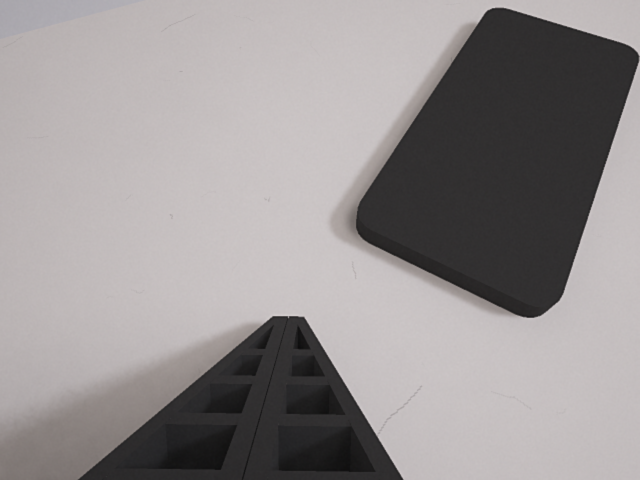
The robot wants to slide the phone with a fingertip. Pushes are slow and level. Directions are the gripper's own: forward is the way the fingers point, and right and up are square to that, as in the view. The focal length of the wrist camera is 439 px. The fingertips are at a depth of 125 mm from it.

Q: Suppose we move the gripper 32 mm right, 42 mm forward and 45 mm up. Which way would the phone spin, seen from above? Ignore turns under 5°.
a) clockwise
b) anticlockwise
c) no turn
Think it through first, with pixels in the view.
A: The push goes from (288, 333) to (386, 168).
In the view, it goes mostly up.
The center of mass is at (511, 130).
The push's line passes left of the center of mass.
Pushing up, left of the center of mass, turns it clockwise.
Answer: a

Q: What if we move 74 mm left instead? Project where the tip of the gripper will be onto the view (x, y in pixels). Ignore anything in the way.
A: (30, 330)

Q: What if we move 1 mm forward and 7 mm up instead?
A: (288, 309)

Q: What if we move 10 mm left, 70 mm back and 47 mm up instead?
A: (133, 194)

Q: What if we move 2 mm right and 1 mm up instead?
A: (294, 329)
